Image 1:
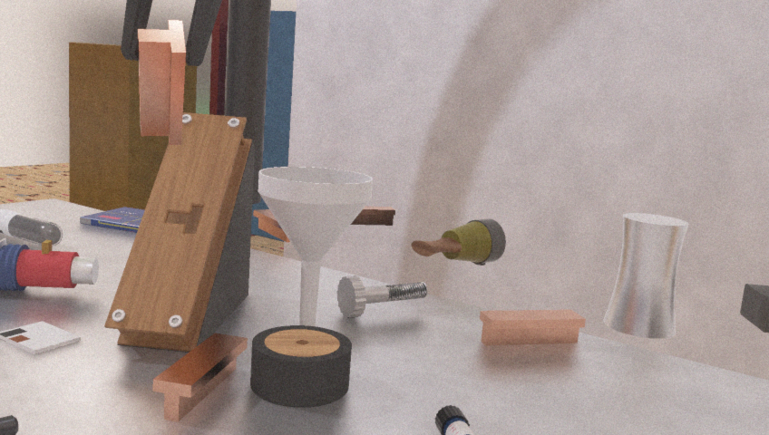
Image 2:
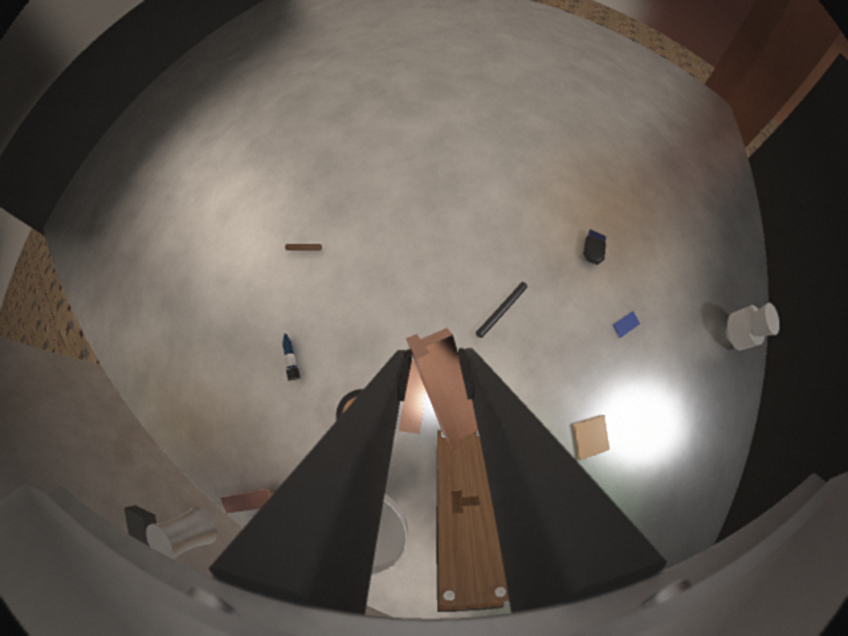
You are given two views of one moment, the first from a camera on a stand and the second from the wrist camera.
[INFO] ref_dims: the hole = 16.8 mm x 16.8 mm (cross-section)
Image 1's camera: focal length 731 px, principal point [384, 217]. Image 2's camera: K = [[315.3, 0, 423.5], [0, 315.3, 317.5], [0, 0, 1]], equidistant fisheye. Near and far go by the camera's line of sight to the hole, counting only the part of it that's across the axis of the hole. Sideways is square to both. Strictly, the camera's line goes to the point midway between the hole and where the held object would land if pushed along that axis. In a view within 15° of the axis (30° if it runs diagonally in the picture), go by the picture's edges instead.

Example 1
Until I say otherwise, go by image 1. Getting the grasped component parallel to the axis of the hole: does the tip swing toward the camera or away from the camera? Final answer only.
Toward

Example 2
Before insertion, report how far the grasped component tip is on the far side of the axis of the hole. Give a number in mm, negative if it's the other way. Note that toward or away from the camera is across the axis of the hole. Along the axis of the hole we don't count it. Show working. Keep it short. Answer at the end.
Image 1: tip at [160, 130], hole at [182, 217]
Image 2: tip at [461, 432], hole at [465, 500]
Let g be the gap along the axis, d the offset away from image 1's camera, and s the offset to the right in image 1
s ≈ 5.8 mm
In image 1 it looks 38.0 mm out along the axis: 0.59 g + 0.81 d - 0.01 s = 38.0
In image 2 it looks 32.0 mm out along the axis: 0.48 g - 0.62 d - 0.62 s = 32.0
Solving: g = 69.5 mm, d = -3.6 mm
Final answer: -3.6

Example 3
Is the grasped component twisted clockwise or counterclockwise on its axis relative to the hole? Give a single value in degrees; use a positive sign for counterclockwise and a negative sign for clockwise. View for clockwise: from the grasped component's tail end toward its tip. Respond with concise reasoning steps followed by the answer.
Across its tip, its midline runs from [140, 130] to [179, 129]
Matched to the hole, that would run from [141, 125] to [179, 134]
So it's rolled about 19° counterclockwise
Final answer: 19

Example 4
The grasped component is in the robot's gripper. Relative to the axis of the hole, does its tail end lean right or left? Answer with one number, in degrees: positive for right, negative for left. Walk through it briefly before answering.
Tip at [160, 130]
50 mm back along its center line: [161, 46]
If it were straight, that would be at [124, 42]
The difference has a component of 31.7 px right
At about 2.78 px/mm, that's 31.7 / 2.78 = 11.4 mm
Its tail end leans asin(11.4 / 50) = 13° that way, so its tip points left
Final answer: 13
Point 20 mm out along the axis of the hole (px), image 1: [173, 195]
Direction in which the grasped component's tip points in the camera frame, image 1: [-0.26, 0.52, 0.82]
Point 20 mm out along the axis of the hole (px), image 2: [468, 485]
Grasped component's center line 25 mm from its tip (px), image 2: [450, 397]
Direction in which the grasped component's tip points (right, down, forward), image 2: [0.28, 0.84, 0.47]
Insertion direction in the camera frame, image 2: [0.02, 0.88, 0.48]
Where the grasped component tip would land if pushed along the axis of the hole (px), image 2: [454, 500]
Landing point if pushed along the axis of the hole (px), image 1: [196, 219]
